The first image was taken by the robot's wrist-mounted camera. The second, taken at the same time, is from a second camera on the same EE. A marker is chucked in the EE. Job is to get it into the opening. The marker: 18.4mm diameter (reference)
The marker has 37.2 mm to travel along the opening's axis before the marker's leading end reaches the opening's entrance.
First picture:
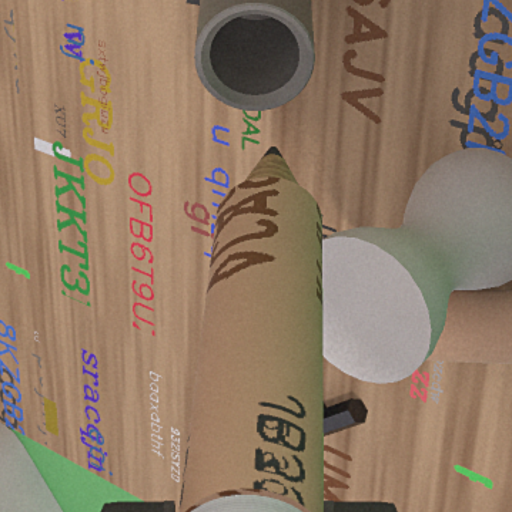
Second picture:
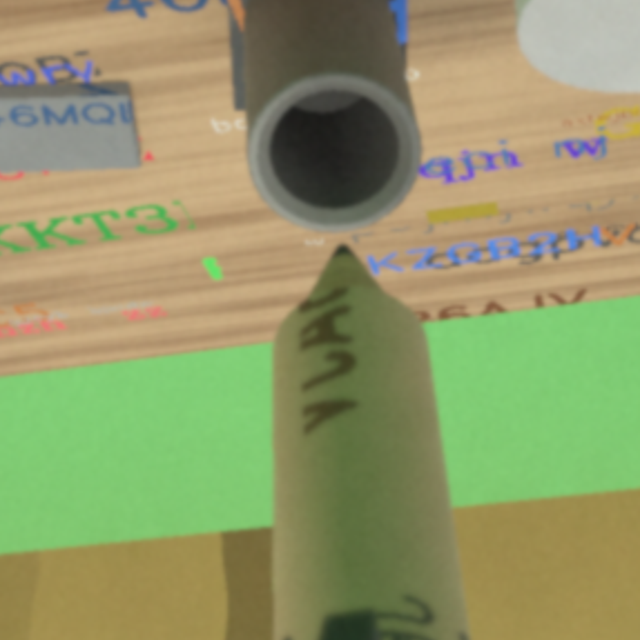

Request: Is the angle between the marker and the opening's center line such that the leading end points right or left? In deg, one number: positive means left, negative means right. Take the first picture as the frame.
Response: -2.0
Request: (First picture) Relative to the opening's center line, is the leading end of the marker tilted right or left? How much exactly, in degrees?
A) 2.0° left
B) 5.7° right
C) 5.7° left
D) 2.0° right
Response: D
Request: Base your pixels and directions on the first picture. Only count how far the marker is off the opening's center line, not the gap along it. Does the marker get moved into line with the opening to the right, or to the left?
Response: left
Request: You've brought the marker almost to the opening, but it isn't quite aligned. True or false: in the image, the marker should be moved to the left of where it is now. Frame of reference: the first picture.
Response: True
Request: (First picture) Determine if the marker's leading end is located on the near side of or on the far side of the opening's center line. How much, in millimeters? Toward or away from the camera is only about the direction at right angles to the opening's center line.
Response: 0 mm
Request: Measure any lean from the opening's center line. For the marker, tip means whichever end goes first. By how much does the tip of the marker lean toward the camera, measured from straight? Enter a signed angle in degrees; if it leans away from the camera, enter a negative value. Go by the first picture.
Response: -1.6°
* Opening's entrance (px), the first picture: (254,59)
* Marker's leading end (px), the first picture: (273,150)
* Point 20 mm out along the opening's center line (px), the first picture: (253,105)
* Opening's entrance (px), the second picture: (335,155)
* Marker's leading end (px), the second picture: (342,249)
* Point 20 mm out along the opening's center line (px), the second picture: (342,215)
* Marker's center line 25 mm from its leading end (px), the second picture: (350,355)
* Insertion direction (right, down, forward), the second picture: [-0.08, -0.54, 0.84]
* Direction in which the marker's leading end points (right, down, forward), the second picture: [-0.06, -0.57, 0.82]
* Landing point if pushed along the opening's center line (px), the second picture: (328,132)
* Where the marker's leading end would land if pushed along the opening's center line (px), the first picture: (272,58)
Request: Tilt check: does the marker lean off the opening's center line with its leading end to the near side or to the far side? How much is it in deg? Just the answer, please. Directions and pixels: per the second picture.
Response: 2.2° to the near side
